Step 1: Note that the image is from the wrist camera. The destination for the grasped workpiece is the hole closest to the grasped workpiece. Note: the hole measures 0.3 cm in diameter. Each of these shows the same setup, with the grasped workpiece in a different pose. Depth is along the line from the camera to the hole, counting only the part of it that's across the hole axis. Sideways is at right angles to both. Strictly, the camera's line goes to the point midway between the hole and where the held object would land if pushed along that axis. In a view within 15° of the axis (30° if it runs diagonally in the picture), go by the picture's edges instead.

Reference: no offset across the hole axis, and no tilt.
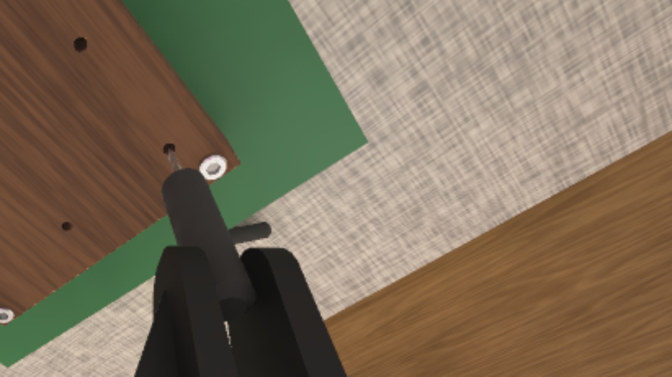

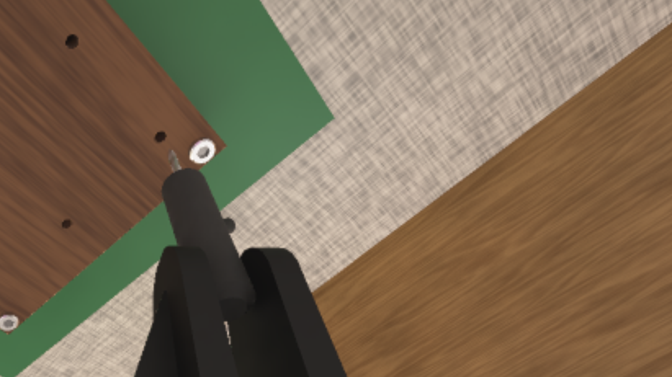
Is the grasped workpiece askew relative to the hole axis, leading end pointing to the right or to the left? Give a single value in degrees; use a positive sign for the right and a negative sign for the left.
8
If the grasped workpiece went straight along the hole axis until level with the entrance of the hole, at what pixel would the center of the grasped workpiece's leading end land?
[159, 137]

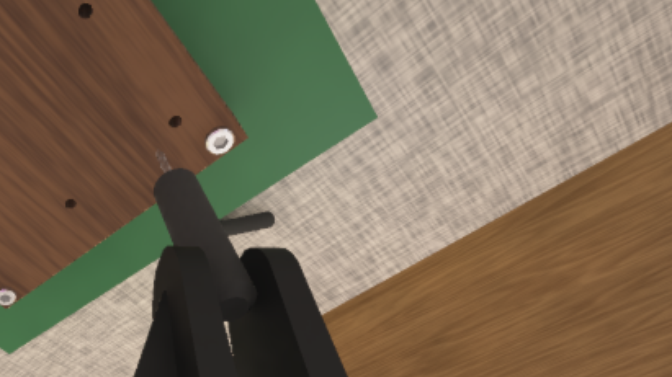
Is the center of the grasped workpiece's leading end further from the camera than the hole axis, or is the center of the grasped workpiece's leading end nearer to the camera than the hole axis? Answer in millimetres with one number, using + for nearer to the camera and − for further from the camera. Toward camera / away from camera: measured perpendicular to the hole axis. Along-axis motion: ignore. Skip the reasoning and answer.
-3.5
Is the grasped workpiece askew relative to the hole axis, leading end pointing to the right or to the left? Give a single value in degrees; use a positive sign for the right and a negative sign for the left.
-3
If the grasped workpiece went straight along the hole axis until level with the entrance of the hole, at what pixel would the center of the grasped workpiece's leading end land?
[155, 144]

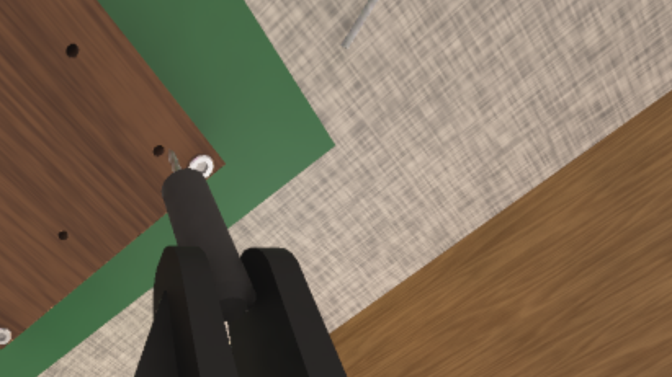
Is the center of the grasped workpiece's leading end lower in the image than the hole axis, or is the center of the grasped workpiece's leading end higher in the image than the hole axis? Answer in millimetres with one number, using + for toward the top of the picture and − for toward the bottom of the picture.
2.6
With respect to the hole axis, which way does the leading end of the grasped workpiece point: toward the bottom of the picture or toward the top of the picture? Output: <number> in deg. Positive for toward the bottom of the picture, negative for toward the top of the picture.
-9
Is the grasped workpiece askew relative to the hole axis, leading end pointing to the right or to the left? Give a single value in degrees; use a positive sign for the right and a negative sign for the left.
5
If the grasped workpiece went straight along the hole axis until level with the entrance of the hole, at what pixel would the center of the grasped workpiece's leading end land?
[162, 141]

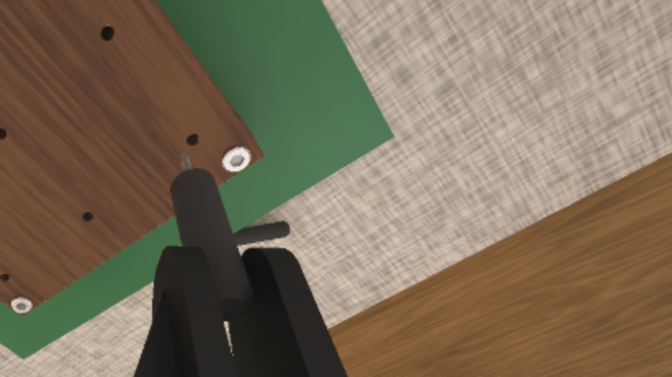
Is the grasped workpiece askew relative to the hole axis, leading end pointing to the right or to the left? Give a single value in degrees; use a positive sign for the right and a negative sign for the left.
2
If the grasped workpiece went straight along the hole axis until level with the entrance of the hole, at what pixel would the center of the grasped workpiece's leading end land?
[180, 145]

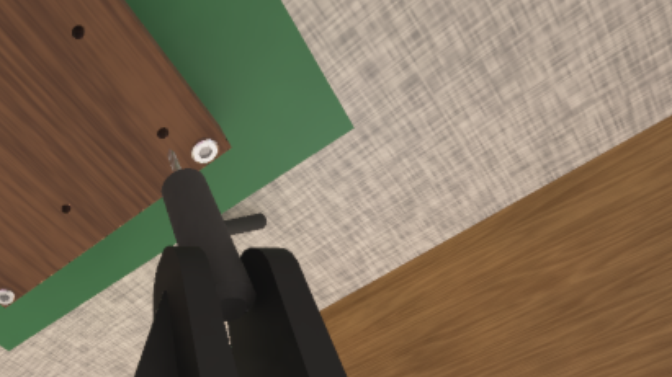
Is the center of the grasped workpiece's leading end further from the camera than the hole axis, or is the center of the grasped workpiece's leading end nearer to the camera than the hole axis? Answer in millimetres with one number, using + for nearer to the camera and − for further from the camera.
0.1
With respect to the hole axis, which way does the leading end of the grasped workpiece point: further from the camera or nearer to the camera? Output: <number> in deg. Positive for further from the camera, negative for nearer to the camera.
0
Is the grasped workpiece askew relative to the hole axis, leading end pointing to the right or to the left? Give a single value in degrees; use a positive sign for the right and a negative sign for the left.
0
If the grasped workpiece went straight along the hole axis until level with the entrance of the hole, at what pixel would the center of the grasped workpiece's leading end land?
[163, 132]
